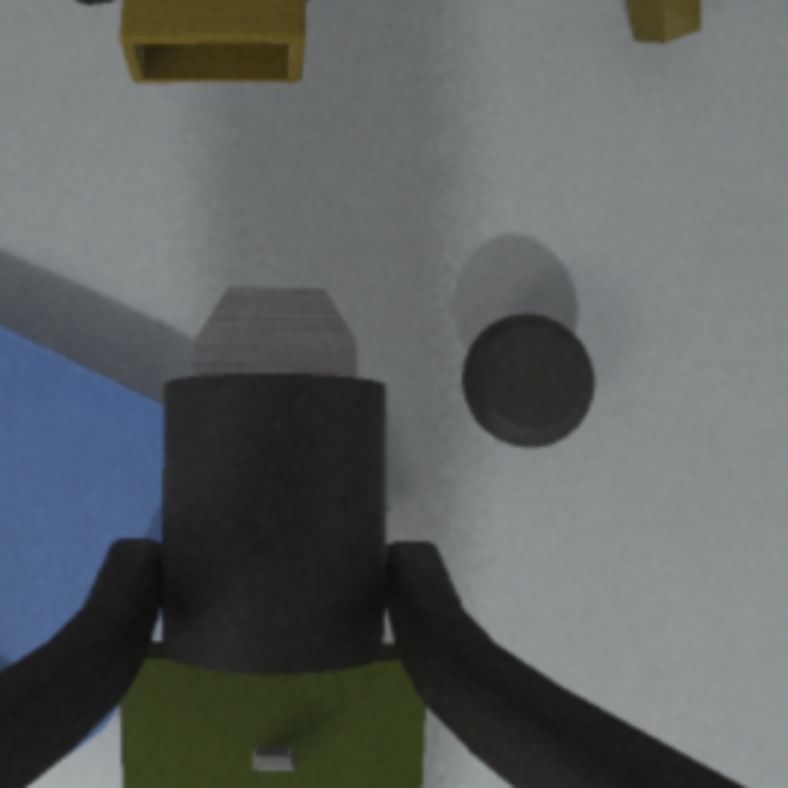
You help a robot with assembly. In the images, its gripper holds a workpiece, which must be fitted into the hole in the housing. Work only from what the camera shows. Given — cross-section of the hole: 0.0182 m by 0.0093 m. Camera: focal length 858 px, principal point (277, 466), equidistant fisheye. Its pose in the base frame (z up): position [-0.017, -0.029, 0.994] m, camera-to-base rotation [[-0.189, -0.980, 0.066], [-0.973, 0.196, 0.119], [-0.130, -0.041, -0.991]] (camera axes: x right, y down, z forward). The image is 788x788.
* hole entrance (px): (214, 61)
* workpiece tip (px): (276, 292)
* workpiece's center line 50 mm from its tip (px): (272, 729)
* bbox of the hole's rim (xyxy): [131, 43, 292, 80]
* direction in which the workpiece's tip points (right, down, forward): [0.01, -1.00, 0.01]
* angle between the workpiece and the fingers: 72°
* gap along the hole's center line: 27.6 mm
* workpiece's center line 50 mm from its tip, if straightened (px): (272, 729)

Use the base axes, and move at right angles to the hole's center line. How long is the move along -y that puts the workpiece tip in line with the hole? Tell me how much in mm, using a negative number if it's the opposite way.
-6.9

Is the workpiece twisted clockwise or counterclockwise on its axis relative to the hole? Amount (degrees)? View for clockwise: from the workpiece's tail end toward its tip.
counterclockwise, 1°

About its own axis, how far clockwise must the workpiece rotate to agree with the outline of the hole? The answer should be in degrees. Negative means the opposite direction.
1

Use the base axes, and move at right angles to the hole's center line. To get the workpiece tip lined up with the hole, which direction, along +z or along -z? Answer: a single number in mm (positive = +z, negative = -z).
4.5

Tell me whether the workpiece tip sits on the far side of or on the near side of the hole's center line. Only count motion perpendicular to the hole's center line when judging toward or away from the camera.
far side

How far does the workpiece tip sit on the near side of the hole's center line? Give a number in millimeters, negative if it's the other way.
-3.3

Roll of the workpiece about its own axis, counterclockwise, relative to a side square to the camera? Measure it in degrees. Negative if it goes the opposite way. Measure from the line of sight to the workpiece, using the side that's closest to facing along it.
0

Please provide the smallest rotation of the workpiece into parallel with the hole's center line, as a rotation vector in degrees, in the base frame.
[0, 0, 0]

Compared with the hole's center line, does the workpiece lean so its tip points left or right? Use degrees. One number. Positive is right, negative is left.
0

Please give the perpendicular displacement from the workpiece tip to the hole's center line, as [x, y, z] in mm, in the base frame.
[1.3, 6.9, 4.5]
